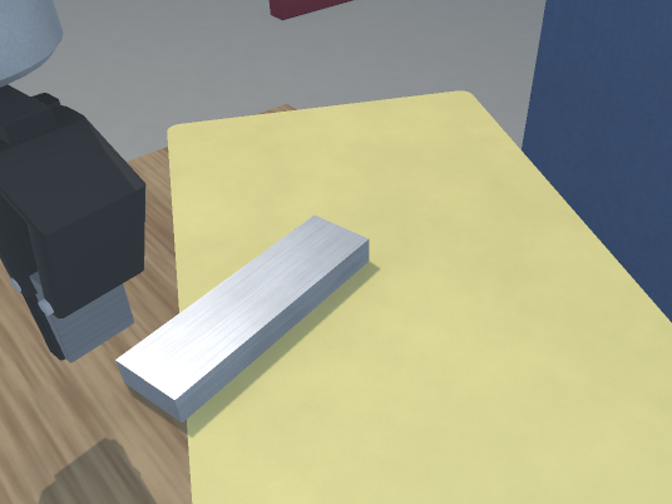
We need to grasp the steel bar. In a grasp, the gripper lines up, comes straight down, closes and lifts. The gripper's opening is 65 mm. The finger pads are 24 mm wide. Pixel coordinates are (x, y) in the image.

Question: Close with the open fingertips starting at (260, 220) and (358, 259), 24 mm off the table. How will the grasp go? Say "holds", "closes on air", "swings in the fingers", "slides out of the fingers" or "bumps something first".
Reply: closes on air
